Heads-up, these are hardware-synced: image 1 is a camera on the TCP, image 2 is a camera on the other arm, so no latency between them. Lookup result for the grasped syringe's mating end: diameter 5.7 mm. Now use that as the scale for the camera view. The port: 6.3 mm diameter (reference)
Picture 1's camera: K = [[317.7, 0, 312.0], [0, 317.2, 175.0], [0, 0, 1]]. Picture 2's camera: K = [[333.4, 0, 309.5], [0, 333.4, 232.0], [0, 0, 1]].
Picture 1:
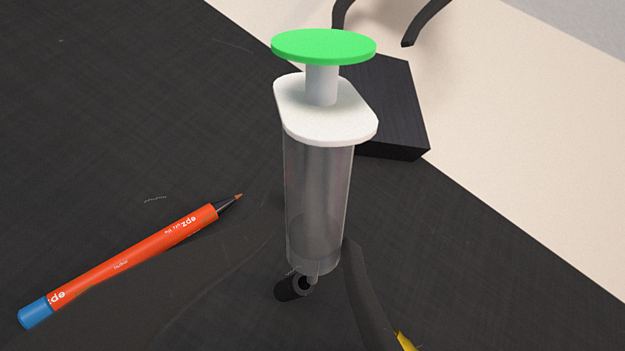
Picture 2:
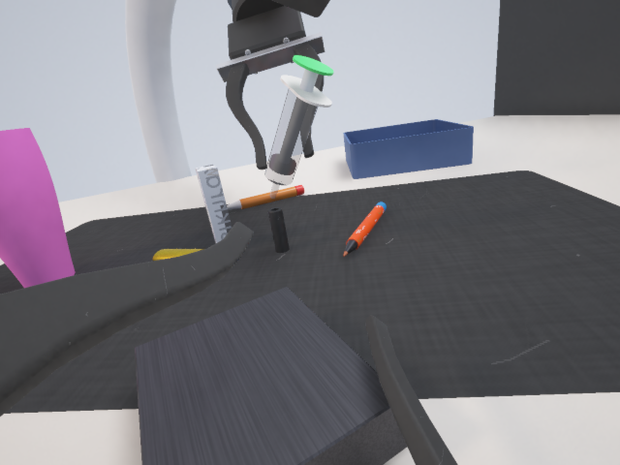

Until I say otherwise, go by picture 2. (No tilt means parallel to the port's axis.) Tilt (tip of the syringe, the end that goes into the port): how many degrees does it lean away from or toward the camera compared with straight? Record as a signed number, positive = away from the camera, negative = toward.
22°
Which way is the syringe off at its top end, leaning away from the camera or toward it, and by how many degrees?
Toward the camera, 22°
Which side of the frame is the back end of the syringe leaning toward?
Right
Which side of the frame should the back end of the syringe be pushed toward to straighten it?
Left
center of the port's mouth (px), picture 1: (304, 282)
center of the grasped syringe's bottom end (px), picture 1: (312, 280)
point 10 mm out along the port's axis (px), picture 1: (312, 279)
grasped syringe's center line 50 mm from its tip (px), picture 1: (316, 191)
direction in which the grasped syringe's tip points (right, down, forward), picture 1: [-0.03, 0.79, 0.61]
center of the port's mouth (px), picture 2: (274, 209)
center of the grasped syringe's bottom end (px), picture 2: (272, 196)
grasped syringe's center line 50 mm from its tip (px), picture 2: (291, 137)
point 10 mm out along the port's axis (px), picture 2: (272, 197)
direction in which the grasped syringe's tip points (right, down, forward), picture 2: [-0.32, 0.74, 0.60]
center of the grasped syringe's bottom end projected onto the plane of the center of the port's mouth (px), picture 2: (274, 209)
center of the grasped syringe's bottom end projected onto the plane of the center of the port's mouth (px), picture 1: (304, 283)
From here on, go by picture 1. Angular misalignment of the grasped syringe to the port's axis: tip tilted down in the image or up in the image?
down
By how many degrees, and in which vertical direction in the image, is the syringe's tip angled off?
31° down
